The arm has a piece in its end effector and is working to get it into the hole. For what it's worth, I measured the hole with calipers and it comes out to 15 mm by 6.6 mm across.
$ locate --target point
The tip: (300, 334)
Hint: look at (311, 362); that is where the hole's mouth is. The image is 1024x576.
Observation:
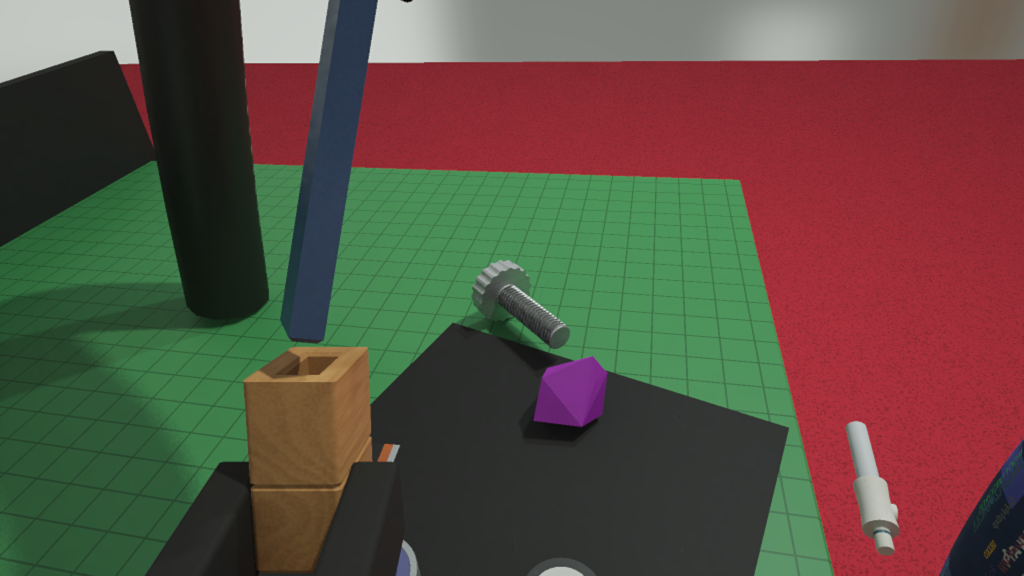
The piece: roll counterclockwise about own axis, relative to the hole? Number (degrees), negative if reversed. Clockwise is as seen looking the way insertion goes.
+26.3
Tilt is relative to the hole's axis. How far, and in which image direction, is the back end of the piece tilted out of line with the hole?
11.1° to the right
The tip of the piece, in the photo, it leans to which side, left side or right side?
left
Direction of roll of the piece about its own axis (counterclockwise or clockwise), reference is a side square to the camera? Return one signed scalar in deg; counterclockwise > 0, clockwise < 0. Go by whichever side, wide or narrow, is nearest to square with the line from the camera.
+8.9
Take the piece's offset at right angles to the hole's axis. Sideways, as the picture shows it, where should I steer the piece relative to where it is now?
Further right
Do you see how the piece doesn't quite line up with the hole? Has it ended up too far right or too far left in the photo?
It's ended up too far left.
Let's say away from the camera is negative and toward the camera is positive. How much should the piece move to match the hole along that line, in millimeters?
-4.8 mm
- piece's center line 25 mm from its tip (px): (320, 201)
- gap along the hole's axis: 7.0 mm
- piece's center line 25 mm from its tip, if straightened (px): (292, 199)
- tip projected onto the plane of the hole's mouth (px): (302, 370)
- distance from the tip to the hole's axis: 5.1 mm
